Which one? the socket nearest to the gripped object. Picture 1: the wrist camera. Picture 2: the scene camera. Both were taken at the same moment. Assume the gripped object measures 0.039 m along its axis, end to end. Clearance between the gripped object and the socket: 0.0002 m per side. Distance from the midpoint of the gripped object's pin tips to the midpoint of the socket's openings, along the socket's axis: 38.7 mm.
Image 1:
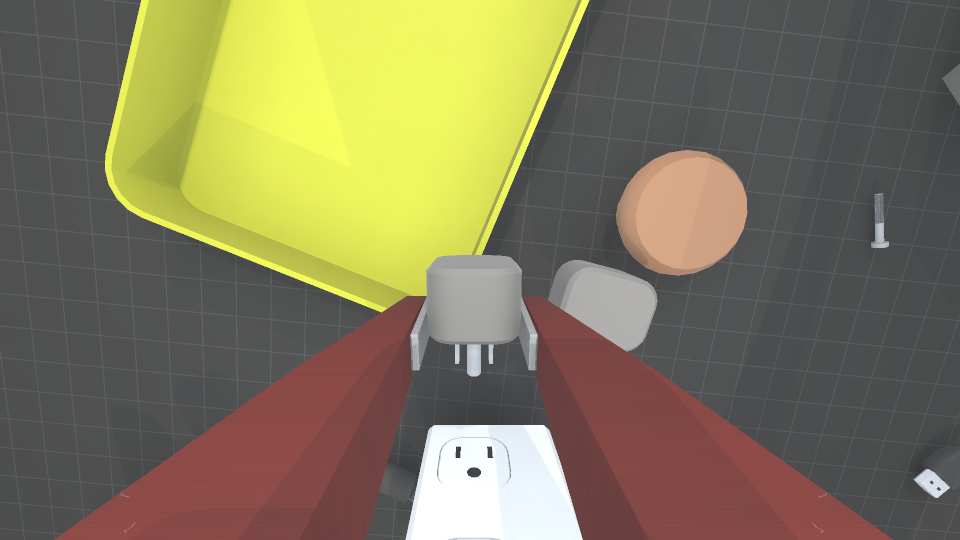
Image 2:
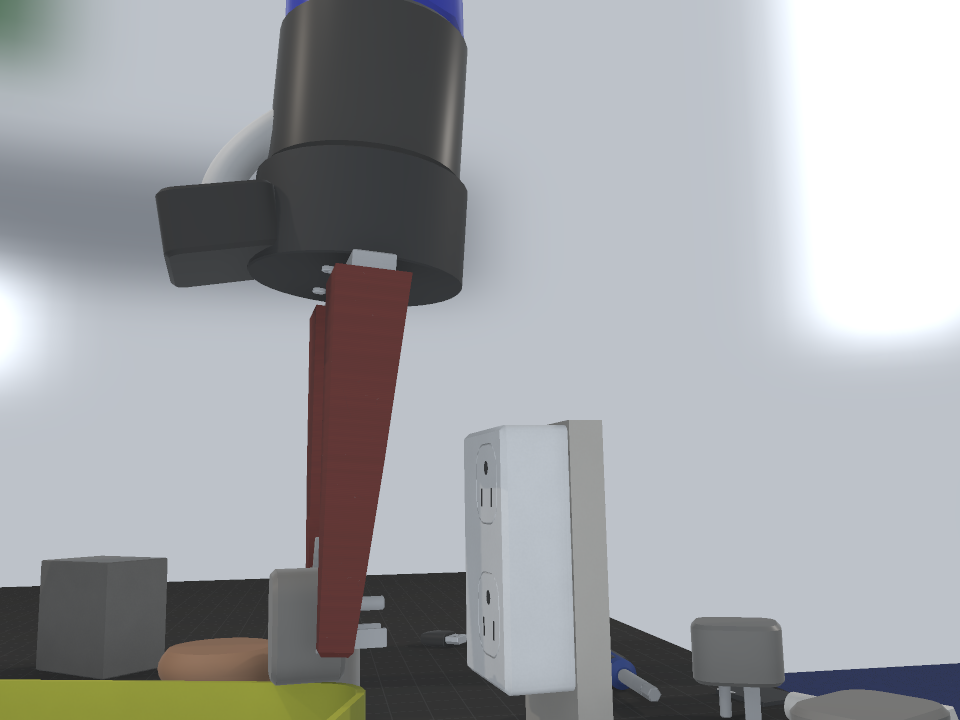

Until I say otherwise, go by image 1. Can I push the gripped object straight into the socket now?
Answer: Yes. It's lined up and straight, so guide it straight in.
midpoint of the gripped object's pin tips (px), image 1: (474, 366)
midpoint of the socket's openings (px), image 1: (474, 461)
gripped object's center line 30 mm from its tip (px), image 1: (474, 287)
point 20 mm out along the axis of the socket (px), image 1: (474, 413)
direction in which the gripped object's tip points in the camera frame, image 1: [0.00, 0.99, 0.17]
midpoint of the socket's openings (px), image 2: (488, 613)
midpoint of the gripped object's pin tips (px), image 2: (383, 619)
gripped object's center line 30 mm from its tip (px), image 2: (297, 624)
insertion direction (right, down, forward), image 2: [0.96, 0.02, 0.27]
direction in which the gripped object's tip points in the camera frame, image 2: [0.96, 0.02, 0.27]
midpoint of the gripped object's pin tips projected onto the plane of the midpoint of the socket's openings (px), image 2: (488, 613)
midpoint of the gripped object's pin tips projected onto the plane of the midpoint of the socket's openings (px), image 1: (474, 461)
